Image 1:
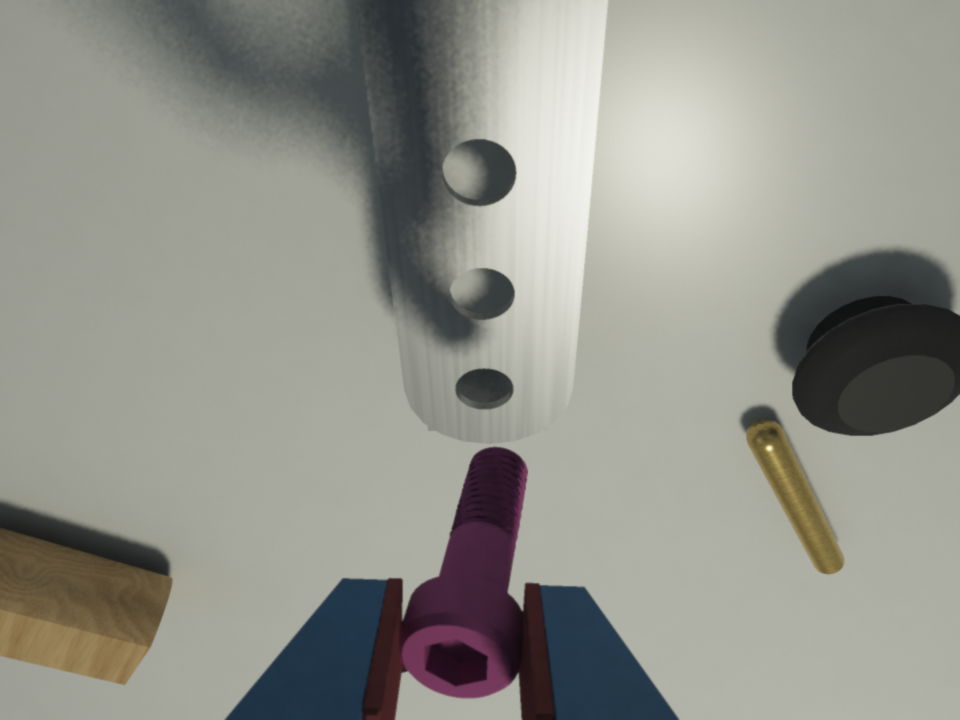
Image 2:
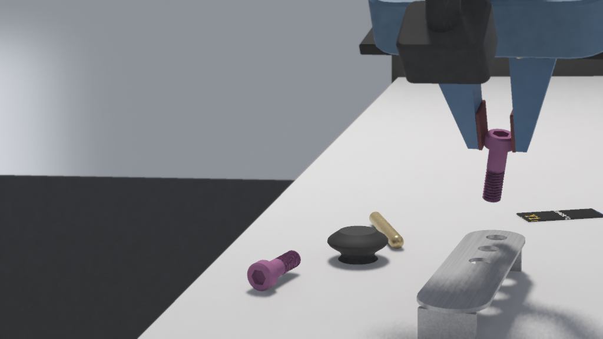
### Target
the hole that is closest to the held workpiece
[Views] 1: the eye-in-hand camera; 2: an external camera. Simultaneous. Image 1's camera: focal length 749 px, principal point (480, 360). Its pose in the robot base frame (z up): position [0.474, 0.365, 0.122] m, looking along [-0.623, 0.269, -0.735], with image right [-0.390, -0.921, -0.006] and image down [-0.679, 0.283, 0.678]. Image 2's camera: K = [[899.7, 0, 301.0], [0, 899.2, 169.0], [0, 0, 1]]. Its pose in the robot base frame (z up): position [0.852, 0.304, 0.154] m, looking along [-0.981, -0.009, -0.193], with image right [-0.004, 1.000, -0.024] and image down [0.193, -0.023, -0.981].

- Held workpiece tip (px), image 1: (498, 469)
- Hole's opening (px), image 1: (484, 389)
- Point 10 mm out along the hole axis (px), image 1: (484, 428)
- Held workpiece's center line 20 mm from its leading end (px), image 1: (479, 557)
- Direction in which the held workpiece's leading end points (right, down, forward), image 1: [0.16, -0.51, 0.85]
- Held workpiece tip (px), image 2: (491, 198)
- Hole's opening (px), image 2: (496, 237)
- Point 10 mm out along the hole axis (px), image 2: (496, 219)
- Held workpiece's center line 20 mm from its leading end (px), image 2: (496, 164)
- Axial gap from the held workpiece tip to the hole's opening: 22.1 mm
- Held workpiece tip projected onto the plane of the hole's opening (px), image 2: (490, 238)
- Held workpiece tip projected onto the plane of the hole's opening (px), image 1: (497, 375)
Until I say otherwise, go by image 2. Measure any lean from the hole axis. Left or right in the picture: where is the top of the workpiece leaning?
Right
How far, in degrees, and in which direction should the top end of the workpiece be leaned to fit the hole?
6.4° to the left
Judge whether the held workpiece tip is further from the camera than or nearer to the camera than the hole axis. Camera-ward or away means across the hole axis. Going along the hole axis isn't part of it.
Nearer
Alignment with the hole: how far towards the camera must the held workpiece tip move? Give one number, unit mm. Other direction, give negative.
-3.1
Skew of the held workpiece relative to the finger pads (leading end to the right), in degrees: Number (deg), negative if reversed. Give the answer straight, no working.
-8.6
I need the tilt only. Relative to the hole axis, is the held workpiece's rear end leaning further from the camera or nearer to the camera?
Nearer
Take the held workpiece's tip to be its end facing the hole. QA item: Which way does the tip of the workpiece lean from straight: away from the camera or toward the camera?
The tip leans 13.3° away from the camera.
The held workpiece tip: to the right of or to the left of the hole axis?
Left
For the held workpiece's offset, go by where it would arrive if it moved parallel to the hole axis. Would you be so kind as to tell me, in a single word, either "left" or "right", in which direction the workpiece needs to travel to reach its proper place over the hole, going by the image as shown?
right
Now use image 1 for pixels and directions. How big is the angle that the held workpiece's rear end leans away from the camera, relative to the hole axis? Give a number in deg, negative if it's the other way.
-11.9
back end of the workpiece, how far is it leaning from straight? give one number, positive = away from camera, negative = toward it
-11.9°
